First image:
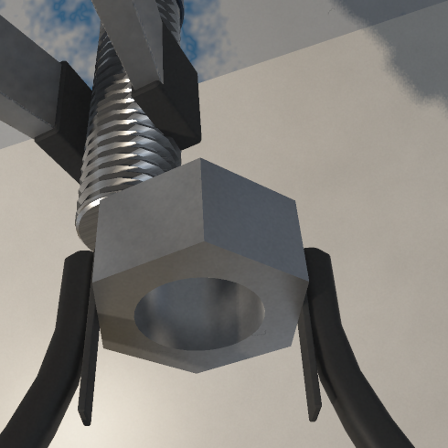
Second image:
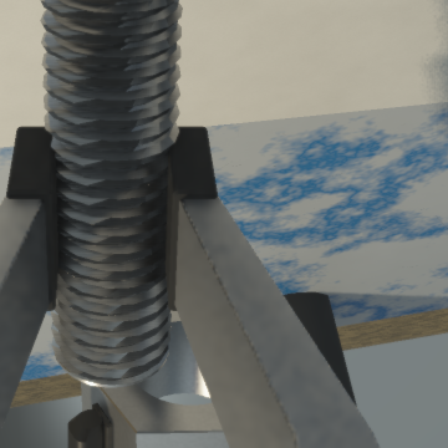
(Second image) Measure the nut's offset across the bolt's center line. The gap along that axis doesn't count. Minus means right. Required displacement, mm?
15.6 mm
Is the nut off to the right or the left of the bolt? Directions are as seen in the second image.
It's off to the right.
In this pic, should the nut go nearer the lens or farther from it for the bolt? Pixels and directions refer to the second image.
Nearer
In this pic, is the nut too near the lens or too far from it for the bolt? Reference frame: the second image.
Too far
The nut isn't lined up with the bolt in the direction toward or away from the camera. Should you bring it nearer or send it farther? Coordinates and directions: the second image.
Nearer
